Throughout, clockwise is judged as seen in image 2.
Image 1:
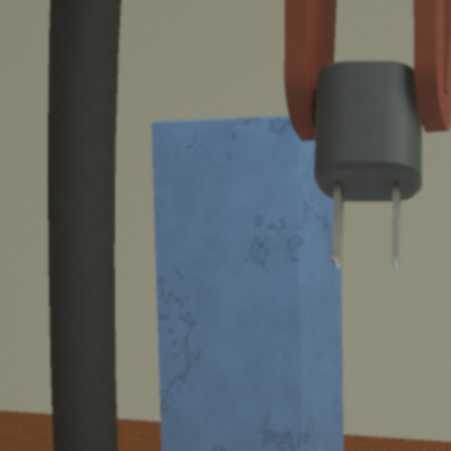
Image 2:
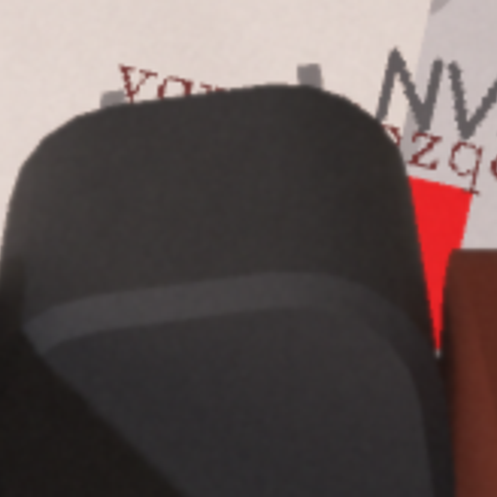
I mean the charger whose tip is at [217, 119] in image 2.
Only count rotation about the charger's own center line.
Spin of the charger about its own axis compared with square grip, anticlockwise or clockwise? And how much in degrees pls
anticlockwise, 8 deg

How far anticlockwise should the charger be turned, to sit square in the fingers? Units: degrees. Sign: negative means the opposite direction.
-8
